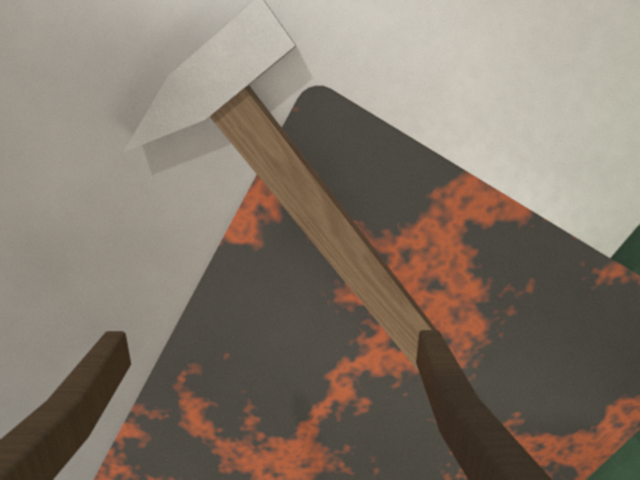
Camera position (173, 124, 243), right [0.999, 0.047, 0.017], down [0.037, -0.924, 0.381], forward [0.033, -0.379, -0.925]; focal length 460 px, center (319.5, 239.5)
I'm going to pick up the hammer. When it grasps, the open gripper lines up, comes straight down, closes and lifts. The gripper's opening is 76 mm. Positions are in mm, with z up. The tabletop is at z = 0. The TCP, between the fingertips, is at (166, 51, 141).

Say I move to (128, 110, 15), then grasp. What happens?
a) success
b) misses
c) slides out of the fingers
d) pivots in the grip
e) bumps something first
a

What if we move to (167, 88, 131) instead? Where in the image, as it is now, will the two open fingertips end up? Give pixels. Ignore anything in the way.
(133, 201) and (432, 201)

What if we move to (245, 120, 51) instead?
(397, 69) and (589, 70)
